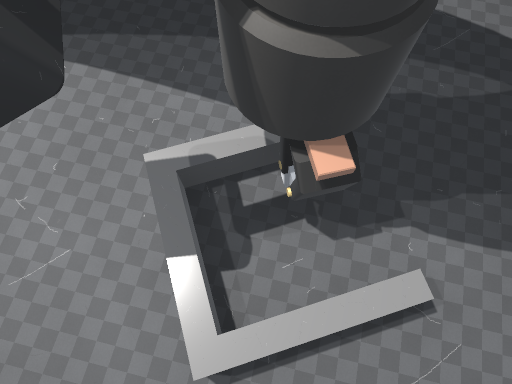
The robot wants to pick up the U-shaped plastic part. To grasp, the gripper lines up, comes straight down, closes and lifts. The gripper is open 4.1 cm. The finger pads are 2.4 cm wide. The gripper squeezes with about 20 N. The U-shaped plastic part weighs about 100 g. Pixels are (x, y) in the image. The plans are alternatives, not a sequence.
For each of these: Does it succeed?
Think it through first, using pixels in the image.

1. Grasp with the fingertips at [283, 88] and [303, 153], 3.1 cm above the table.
Way in: clear.
Between the pads: nothing. They close 0.6 cm short of it.
Answer: No

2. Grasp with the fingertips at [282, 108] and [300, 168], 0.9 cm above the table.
Way in: clear.
The fingers overlap it by 1.6 cm from their tips.
Width at the pads: 1.5 cm
Once gripped, the pads press on it head-on.
Weight: about 100 g
Center of mass: [252, 235], 6.2 cm horizontally from the middle of where it's gripped
The pads can hold that.
Answer: Yes

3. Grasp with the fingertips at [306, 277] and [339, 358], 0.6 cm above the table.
Way in: clear.
The fingers overlap it by 1.9 cm from their tips.
Width at the pads: 1.5 cm
Once gripped, the pads press on it head-on.
Weight: about 100 g
Center of mass: [252, 235], 5.4 cm horizontally from the middle of where it's gripped
The pads can hold that.
Answer: Yes

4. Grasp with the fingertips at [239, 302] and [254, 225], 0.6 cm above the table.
Way in: a finger hits the U-shaped plastic part at [207, 313].
Answer: No

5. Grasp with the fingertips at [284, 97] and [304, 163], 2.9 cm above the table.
Way in: clear.
Between the pads: nothing. They close 0.4 cm short of it.
Answer: No
